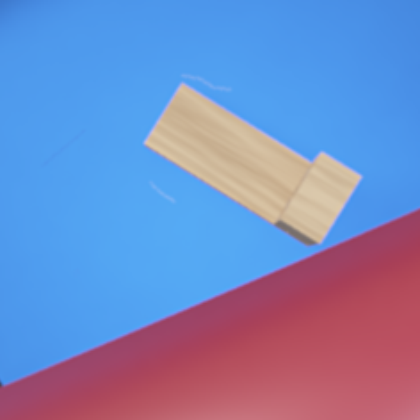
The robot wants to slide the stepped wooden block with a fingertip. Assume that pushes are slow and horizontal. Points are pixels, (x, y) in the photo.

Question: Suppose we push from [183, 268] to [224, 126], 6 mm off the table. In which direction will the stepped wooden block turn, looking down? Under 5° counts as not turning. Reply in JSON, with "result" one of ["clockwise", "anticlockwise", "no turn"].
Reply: {"result": "clockwise"}
